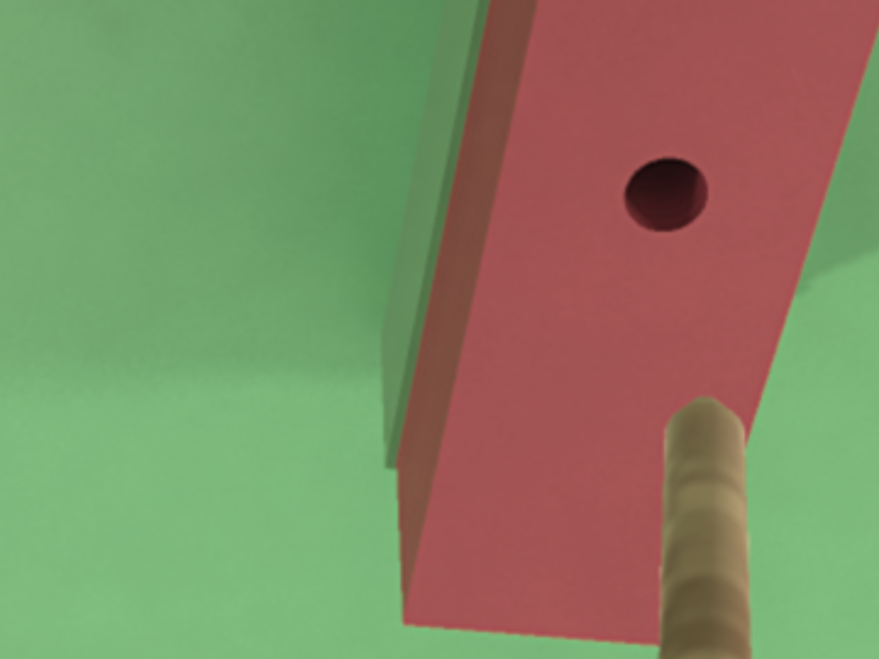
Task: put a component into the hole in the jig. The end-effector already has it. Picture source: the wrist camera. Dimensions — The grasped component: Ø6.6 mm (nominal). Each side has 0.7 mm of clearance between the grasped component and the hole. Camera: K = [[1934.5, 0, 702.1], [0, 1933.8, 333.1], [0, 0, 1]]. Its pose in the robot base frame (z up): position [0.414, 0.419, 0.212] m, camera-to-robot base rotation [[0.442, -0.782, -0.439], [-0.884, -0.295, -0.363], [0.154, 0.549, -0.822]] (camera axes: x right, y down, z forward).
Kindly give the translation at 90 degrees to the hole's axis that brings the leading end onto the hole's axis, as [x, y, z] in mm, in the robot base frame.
[5.6, 2.3, 0.0]

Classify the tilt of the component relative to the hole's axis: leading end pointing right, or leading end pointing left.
Right

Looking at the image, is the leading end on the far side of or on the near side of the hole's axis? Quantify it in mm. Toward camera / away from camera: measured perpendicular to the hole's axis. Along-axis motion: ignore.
5.8 mm to the far side

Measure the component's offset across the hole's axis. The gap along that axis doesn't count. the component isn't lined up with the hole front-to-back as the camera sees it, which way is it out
back, away from the camera

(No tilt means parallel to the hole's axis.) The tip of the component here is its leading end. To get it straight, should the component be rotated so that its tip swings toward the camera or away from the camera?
Toward the camera

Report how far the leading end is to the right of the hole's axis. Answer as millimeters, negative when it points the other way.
-1.7

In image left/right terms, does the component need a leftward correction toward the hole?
No

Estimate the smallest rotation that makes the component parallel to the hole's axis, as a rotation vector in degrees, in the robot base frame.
[9, 2, 0]

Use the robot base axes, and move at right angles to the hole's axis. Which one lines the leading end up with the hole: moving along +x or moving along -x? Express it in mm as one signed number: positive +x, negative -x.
5.6

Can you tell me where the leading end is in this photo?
(704, 408)

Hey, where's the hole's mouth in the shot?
(666, 195)

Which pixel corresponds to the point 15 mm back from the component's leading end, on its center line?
(704, 517)

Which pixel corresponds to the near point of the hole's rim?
(656, 159)

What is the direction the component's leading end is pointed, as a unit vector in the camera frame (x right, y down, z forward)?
[0.00, -0.53, 0.85]

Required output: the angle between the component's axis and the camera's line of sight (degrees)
34

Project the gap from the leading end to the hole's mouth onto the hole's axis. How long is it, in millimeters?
25.8 mm

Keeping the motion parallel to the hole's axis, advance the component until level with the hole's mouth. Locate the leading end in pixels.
(662, 250)

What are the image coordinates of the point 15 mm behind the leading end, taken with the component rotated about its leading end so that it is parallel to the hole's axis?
(734, 521)

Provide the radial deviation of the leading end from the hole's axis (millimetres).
6.0
